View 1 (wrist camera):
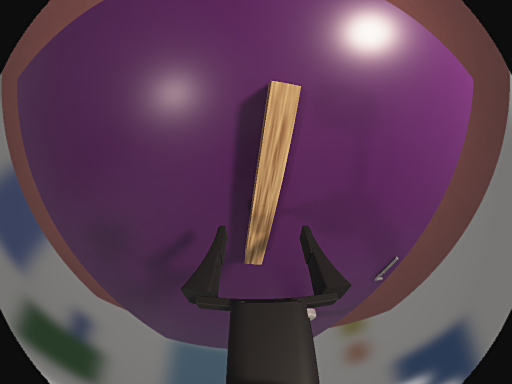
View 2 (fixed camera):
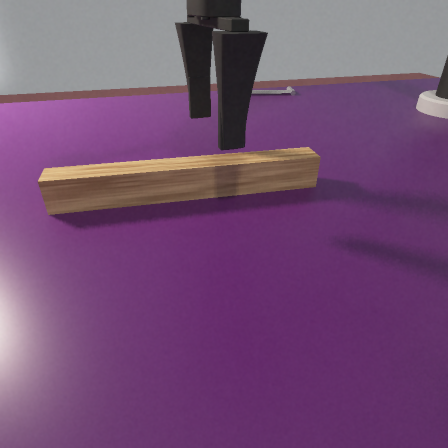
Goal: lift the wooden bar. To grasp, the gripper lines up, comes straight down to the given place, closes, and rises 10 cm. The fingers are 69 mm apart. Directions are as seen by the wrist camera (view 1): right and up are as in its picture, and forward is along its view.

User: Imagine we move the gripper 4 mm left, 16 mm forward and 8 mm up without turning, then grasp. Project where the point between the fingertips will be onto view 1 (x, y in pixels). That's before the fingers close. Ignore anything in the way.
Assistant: [259, 221]

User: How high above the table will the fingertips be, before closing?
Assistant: 32 mm

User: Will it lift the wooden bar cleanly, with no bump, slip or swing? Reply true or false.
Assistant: false
